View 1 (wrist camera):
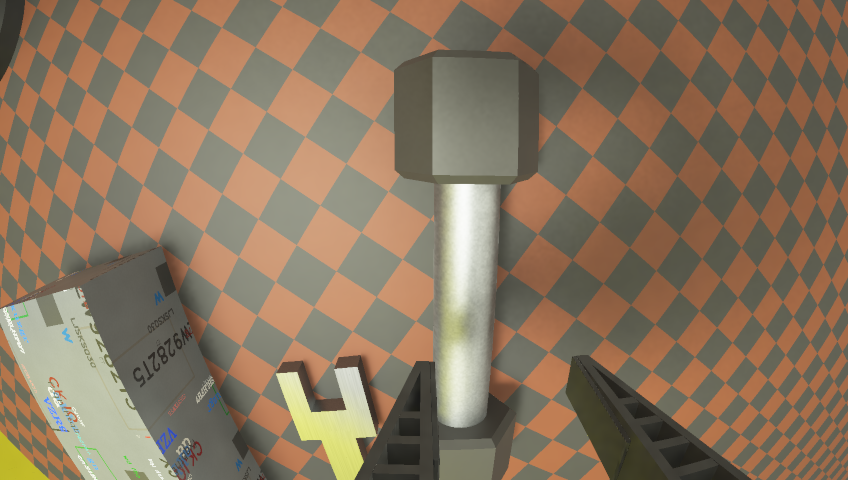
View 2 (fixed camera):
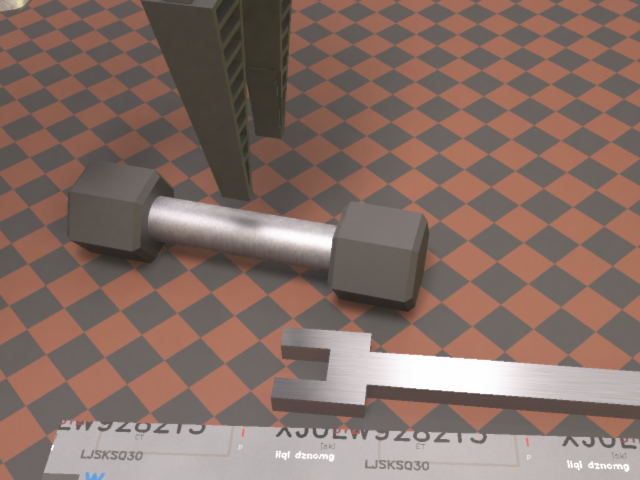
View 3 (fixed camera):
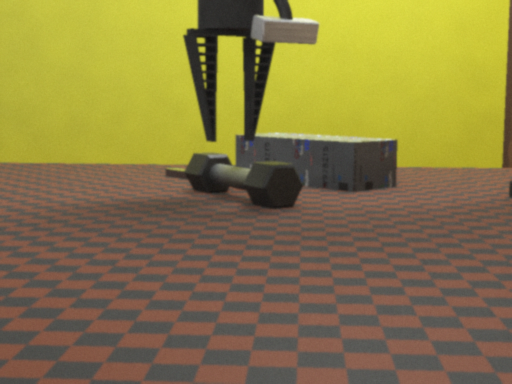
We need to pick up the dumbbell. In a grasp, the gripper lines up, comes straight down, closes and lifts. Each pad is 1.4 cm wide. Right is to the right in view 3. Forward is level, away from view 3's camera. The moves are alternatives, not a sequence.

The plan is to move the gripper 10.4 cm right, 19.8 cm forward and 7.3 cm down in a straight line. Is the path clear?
No.

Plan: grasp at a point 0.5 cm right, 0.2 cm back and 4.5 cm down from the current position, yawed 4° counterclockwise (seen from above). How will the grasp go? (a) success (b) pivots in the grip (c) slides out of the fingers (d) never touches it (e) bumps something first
a

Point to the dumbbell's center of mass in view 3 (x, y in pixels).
(239, 178)
